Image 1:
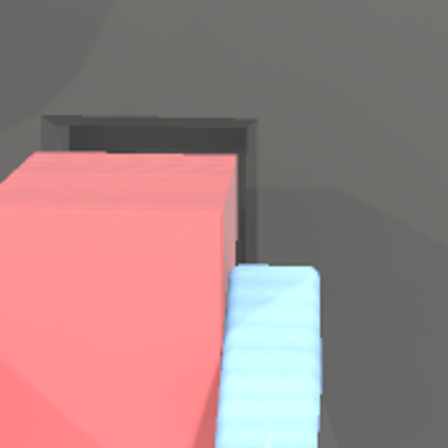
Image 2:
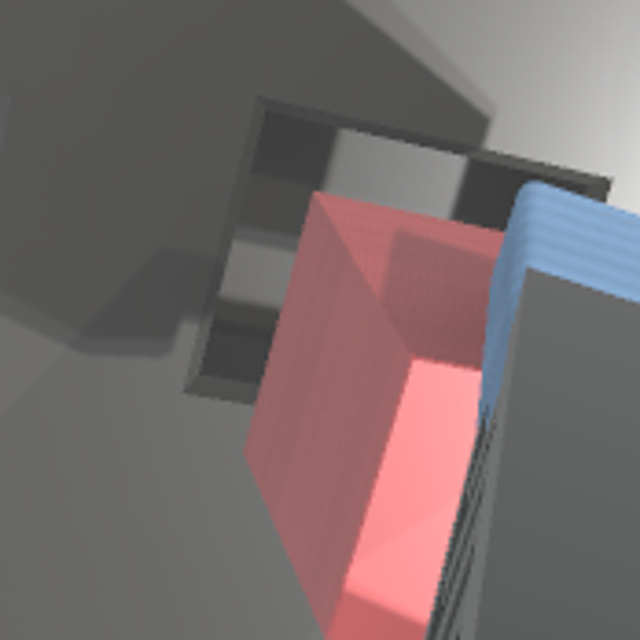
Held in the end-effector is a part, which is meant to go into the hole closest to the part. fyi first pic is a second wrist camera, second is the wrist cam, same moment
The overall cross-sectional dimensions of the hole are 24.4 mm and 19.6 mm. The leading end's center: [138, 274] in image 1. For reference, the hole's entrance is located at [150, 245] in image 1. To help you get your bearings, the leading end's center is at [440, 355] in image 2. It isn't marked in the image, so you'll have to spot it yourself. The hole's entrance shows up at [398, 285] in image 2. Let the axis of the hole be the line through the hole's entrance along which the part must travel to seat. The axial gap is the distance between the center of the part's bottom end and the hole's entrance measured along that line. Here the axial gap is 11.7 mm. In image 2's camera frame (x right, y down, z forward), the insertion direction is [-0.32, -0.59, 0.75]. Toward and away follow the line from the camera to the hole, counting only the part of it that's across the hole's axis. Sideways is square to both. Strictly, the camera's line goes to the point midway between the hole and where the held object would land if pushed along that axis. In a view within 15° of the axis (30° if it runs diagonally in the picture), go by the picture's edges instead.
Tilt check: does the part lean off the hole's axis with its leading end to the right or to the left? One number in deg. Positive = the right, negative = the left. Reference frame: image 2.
0.0
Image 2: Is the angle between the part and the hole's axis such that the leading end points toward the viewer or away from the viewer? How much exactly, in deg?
0.0°
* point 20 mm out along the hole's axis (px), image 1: [127, 298]
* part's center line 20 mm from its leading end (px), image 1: [110, 338]
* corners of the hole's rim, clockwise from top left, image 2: [269, 116], [593, 191], [512, 435], [201, 381]
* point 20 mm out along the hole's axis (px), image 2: [474, 409]
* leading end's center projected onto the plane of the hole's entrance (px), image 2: [398, 285]
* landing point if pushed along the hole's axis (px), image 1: [150, 245]
